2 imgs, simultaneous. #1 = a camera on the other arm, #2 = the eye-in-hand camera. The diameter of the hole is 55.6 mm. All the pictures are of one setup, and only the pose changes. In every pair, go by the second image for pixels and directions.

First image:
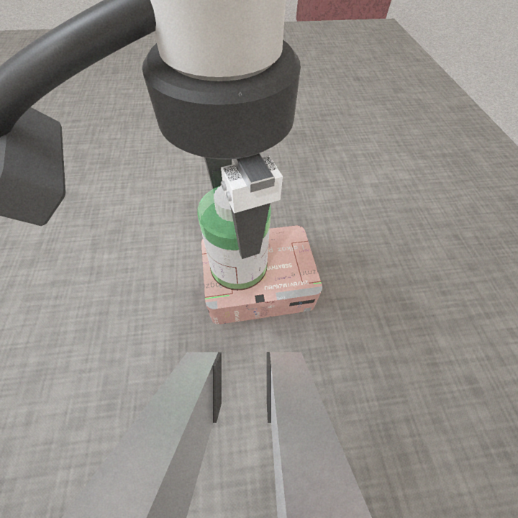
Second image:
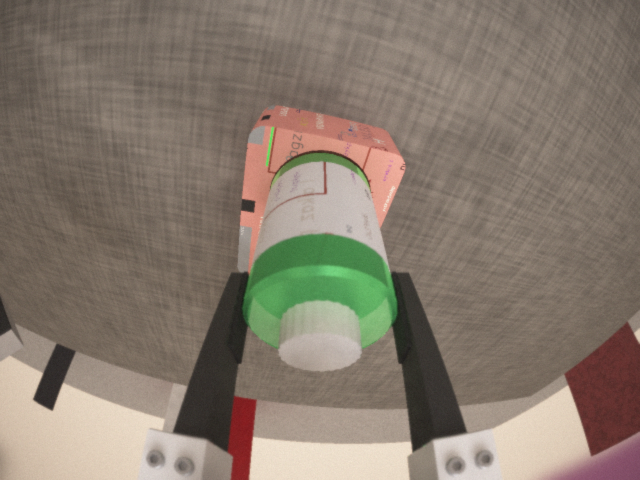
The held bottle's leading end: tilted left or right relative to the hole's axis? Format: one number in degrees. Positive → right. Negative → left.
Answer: 0
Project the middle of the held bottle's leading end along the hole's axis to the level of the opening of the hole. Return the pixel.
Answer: [319, 196]

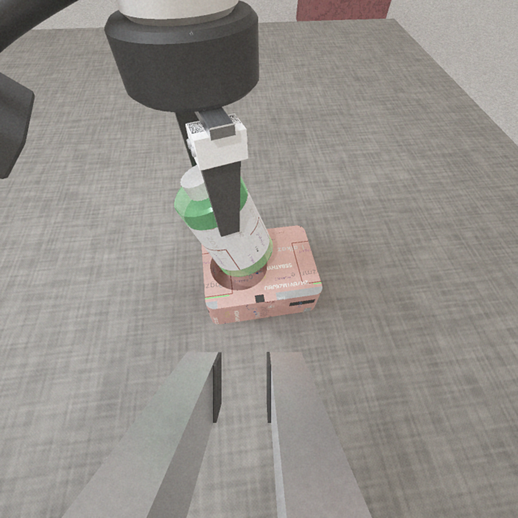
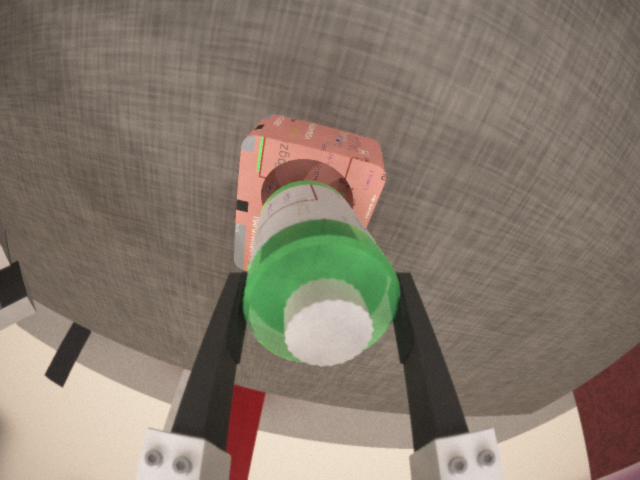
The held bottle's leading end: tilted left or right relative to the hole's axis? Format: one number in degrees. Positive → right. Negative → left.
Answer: -9
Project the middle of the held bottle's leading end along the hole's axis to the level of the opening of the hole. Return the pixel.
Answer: [308, 213]

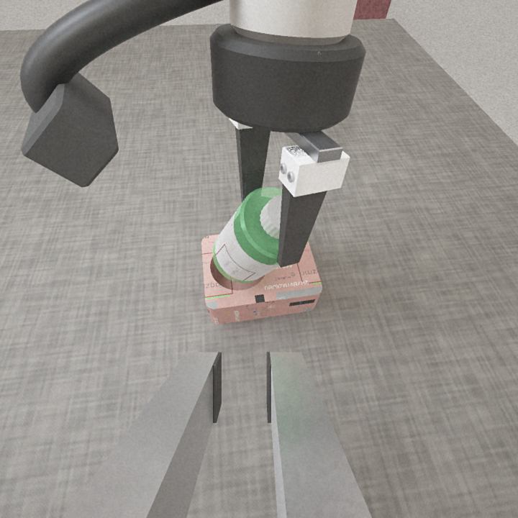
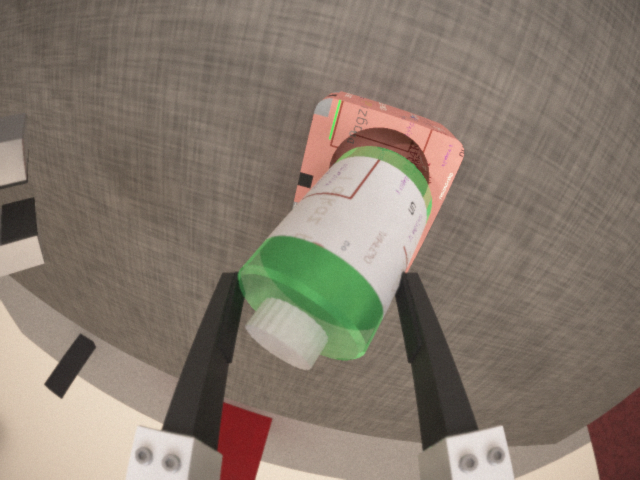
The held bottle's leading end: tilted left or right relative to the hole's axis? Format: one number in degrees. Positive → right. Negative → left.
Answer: 23
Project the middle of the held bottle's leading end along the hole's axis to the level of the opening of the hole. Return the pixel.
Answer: [381, 182]
